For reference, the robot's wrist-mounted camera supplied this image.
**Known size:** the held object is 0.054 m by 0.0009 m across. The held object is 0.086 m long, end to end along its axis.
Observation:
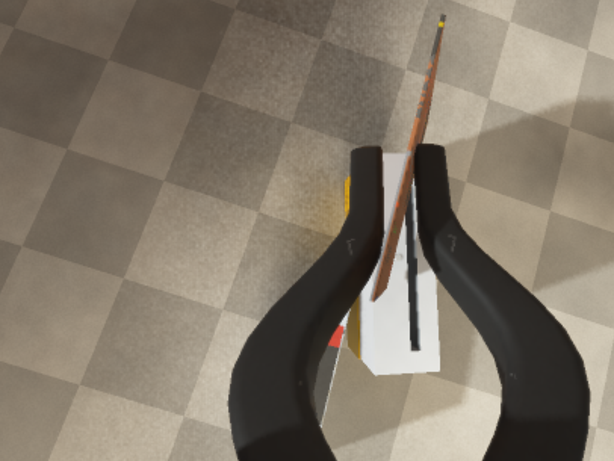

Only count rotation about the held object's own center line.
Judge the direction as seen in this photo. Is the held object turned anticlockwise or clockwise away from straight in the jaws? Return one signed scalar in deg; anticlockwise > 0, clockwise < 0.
-16

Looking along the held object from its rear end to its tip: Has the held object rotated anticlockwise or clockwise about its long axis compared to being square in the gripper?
Clockwise

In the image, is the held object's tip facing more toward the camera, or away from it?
Away

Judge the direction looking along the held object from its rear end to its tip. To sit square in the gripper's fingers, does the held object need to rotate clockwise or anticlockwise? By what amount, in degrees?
Anticlockwise, 16°

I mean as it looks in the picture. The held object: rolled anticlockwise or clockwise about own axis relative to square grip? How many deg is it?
Clockwise, 16°
